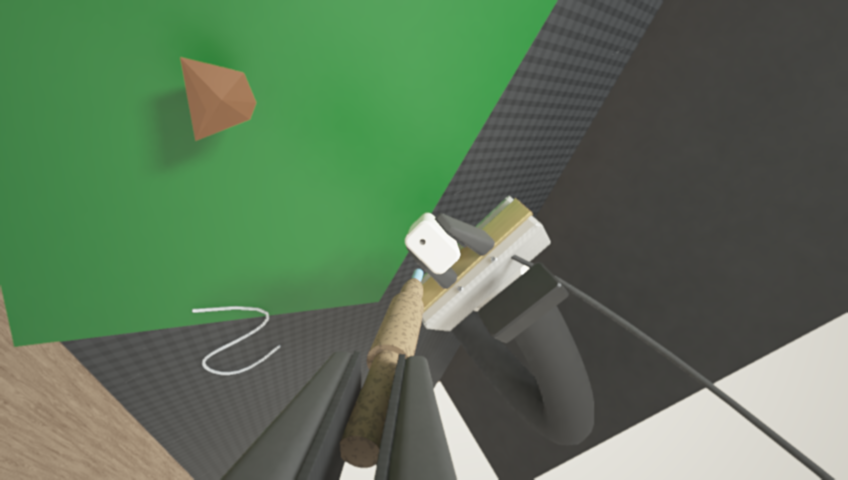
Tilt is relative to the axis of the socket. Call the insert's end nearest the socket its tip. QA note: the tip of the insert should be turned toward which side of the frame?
Left
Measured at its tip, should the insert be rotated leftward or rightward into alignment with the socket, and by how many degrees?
Leftward, 5°
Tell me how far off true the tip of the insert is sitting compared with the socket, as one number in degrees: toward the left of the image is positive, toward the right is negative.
-5°
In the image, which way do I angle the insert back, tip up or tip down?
Tip down
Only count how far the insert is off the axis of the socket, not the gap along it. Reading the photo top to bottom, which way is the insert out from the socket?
Toward the bottom
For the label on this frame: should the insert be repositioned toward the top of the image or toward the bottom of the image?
Top
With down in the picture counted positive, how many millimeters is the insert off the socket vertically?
3.1 mm
